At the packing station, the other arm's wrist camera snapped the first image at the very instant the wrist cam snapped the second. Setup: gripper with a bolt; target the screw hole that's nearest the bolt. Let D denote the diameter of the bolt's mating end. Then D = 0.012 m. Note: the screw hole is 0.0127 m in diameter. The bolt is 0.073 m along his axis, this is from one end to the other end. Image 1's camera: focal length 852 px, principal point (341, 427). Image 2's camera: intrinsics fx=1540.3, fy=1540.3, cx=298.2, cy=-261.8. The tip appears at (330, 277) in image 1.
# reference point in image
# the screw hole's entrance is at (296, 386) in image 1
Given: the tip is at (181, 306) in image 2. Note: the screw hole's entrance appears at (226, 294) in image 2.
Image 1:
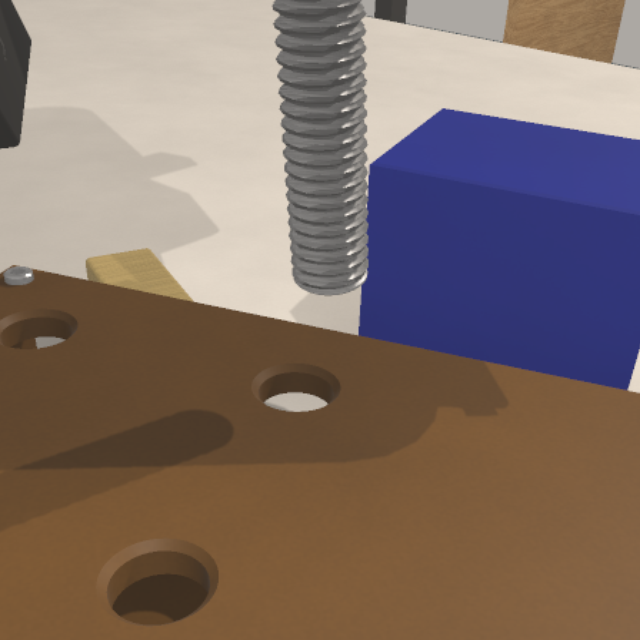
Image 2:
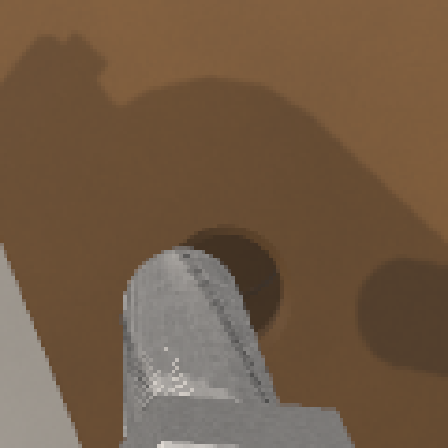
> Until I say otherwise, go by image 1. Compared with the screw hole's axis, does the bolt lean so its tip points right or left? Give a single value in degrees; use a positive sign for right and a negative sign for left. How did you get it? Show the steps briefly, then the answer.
Tip at (330, 277)
30 mm back along its center line: (322, 79)
If it were straight, that would be at (339, 74)
The difference has a component of 16.9 px left
At about 7.48 px/mm, that's 16.9 / 7.48 = 2.3 mm
Its rear end leans asin(2.3 / 30) = 4° that way, so its tip points right
Answer: +4
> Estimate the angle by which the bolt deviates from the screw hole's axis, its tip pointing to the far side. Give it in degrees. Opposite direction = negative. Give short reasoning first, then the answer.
Tip at (330, 277)
30 mm back along its center line: (322, 79)
If it were straight, that would be at (339, 74)
The difference has a component of 4.7 px to the near side
At about 1.85 px/mm, that's 4.7 / 1.85 = 2.5 mm
Its rear end leans asin(2.5 / 30) = 5° that way, so its tip points to the far side
Answer: +5
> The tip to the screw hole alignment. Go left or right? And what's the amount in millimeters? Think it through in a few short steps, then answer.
Tip at (330, 277), screw hole at (296, 386)
Gap along the axis ≈ 20.2 mm
Pushed straight in, it lands at (325, 386)
Its miss has a component of 29.7 px right
Scale that way ≈ 5.92 px/mm
Offset = 29.7 / 5.92 = 5.0 mm
Answer: 5.0 mm left
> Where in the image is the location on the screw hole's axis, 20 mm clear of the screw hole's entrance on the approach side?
(298, 278)
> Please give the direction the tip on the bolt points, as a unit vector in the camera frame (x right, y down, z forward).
[0.03, 0.76, 0.65]
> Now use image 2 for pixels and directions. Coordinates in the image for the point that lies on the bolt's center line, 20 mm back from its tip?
(191, 362)
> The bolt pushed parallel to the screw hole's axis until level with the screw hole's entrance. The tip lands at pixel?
(193, 262)
